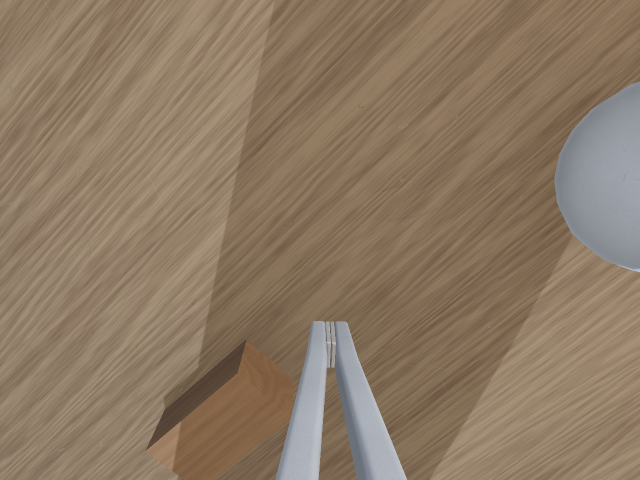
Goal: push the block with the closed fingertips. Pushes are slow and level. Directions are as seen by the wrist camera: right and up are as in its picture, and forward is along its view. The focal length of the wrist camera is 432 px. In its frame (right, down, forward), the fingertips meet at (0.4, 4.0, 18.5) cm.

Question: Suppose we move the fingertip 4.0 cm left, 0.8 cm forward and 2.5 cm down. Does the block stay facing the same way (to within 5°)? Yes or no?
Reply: No

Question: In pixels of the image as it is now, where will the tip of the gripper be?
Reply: (239, 385)

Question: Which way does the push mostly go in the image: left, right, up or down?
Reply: left

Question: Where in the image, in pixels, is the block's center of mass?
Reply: (223, 413)

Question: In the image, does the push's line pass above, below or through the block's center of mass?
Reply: Above it

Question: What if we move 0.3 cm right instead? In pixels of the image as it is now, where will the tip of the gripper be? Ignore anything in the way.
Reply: (335, 333)

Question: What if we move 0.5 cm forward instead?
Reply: (328, 330)
